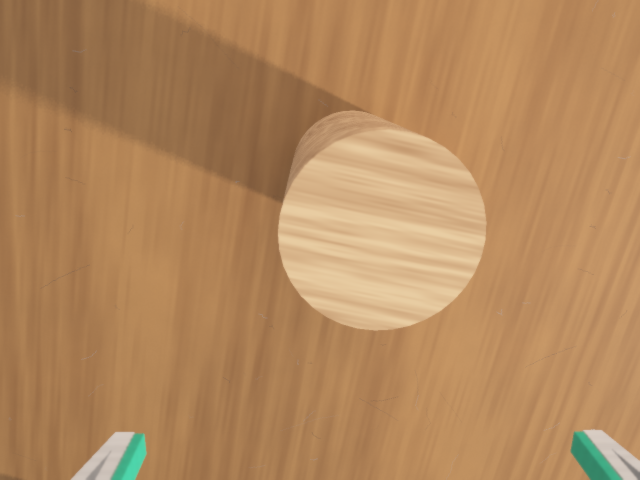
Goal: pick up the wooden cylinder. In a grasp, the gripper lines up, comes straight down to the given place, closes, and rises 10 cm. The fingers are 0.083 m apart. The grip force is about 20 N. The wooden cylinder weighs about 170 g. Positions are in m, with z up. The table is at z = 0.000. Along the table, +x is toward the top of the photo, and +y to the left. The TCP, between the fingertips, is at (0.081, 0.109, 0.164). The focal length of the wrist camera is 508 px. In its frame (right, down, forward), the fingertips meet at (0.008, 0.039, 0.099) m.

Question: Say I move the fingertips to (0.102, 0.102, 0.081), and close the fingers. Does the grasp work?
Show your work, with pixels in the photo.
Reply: Open fingertips: (237, 226) and (481, 227)
Their height above the table: 0.081 m
Way in: clear.
The fingers overlap it by 0.034 m from their tips.
Width at the pads: 0.055 m
Once gripped, the pads press on it about 10° from head-on.
Weight: about 170 g
Center of mass: (361, 193), 0.007 m horizontally from the middle of where it's gripped
The pads can hold that.
Answer: Yes

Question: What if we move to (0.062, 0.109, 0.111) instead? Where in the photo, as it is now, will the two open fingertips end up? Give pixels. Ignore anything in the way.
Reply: (205, 379) and (478, 379)

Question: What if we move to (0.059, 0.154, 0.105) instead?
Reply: (68, 377) and (331, 377)

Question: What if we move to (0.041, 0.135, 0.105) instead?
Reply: (132, 426) and (386, 425)

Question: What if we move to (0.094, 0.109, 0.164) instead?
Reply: (139, 381) and (580, 380)

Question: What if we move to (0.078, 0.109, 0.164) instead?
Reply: (147, 455) and (568, 453)
